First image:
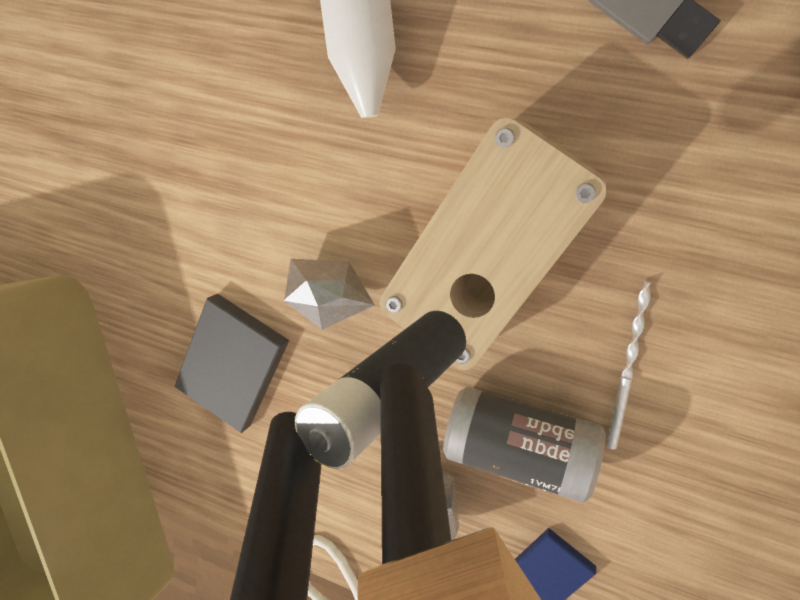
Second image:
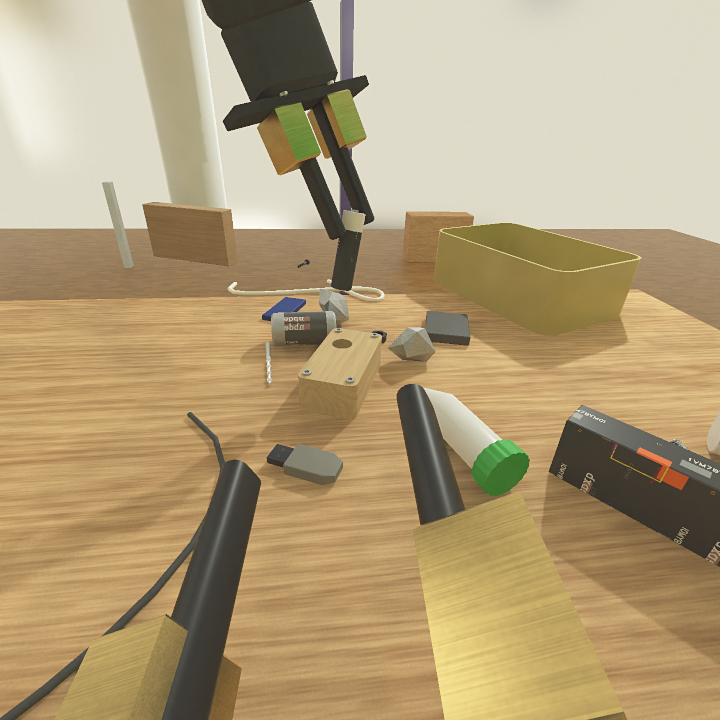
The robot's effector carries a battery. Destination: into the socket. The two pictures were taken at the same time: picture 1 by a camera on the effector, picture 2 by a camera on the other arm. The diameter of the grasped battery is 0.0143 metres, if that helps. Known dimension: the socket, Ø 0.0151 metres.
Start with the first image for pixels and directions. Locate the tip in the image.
(441, 335)
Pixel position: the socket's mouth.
(472, 295)
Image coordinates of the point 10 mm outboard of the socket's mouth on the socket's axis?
(465, 303)
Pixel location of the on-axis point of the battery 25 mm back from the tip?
(391, 378)
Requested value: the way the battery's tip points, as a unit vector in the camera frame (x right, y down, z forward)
[0.51, -0.34, 0.79]
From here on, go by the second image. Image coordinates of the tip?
(340, 288)
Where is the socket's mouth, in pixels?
(342, 343)
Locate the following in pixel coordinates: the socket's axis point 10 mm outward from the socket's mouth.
(342, 331)
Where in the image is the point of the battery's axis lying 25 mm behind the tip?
(347, 251)
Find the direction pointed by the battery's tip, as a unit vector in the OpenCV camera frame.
[-0.19, 0.92, 0.34]
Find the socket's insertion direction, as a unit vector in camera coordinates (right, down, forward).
[-0.03, 0.87, 0.50]
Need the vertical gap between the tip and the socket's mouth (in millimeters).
43.0
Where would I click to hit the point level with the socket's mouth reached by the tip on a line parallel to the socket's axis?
(340, 344)
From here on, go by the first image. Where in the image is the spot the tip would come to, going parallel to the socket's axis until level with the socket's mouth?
(475, 294)
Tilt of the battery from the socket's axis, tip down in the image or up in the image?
Up
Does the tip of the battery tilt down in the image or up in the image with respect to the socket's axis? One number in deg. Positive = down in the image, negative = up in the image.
-7
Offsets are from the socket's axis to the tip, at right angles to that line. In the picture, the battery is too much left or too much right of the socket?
Too much right
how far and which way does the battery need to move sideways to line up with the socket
1.2 mm left
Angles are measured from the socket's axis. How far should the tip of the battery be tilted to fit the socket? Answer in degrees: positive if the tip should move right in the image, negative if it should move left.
-12°
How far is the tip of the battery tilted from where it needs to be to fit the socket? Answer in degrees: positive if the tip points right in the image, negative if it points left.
+12°
